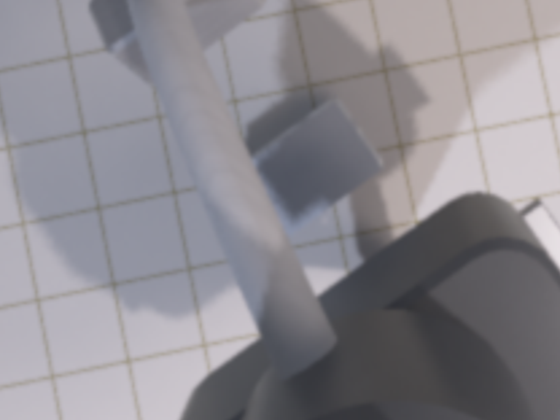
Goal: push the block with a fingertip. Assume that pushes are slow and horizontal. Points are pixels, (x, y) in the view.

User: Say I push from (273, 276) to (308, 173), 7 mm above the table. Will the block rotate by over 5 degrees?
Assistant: No

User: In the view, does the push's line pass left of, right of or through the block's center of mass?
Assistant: Through it

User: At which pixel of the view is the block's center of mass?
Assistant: (310, 166)
